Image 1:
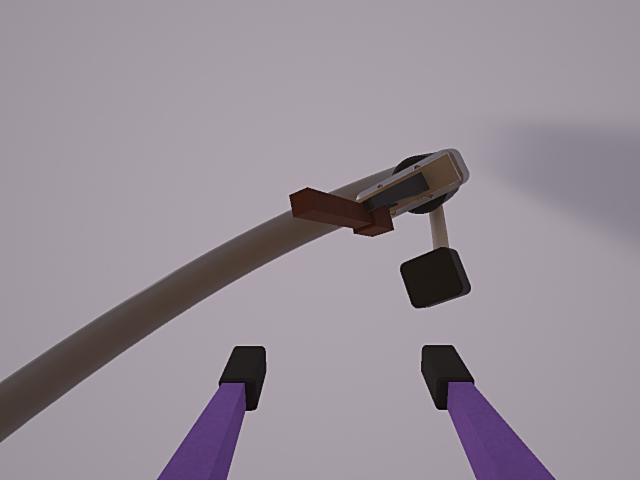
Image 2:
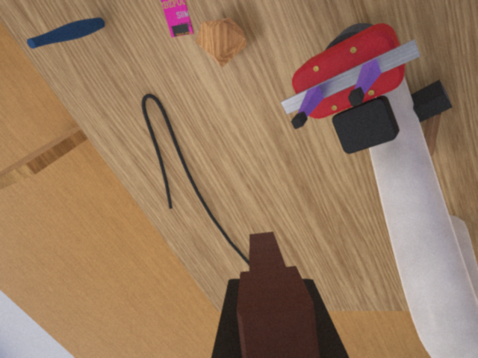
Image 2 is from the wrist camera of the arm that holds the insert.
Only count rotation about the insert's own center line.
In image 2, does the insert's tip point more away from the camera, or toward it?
away

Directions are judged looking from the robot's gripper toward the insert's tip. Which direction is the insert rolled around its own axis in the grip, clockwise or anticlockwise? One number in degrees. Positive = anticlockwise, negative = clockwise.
6

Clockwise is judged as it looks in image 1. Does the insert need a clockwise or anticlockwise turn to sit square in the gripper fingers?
anticlockwise

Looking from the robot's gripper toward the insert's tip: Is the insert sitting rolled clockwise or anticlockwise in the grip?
anticlockwise
